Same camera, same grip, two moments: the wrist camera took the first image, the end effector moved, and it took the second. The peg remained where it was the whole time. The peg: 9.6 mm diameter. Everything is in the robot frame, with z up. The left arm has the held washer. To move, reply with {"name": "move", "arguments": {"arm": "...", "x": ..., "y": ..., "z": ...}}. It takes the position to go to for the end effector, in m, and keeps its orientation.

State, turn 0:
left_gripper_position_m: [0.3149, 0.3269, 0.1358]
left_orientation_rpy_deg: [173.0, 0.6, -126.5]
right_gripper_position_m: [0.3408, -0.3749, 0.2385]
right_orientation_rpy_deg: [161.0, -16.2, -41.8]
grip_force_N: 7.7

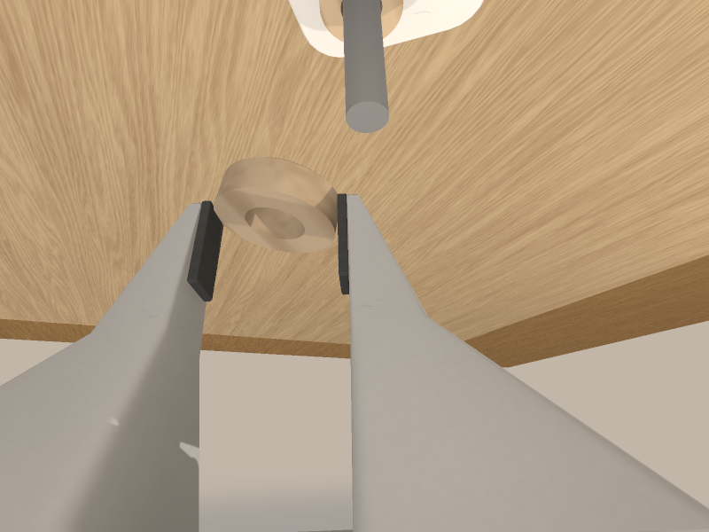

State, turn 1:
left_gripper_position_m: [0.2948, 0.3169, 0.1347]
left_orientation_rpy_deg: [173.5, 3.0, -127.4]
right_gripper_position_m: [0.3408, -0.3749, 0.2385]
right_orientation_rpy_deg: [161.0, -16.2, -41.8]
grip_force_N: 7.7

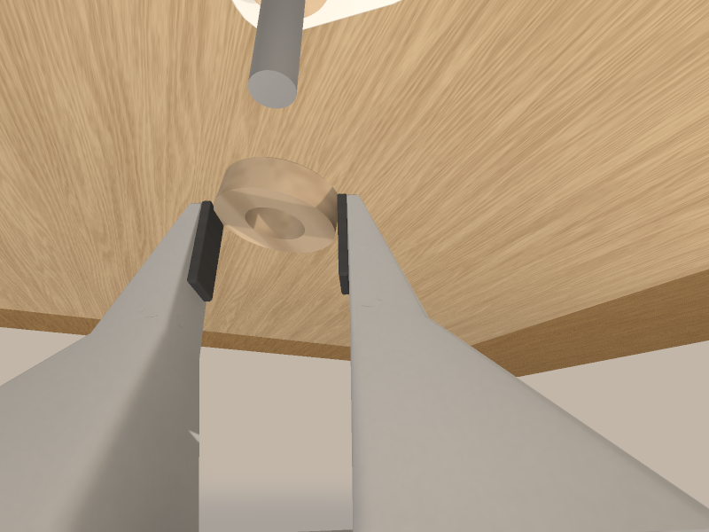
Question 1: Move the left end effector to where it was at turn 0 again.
{"name": "move", "arguments": {"arm": "left", "x": 0.3149, "y": 0.3269, "z": 0.1358}}
